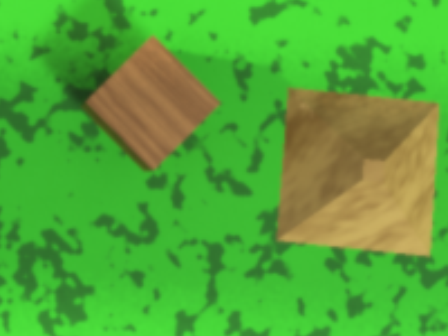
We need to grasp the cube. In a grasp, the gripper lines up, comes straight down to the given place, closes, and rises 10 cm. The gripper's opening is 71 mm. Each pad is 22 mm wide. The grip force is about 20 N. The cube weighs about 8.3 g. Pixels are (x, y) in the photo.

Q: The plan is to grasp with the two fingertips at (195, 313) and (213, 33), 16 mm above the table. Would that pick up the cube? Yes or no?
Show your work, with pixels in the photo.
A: Way in: clear.
The fingers overlap it by 9 mm from their tips.
They meet a corner or a slope.
That's too steep for friction to hold.
Answer: No
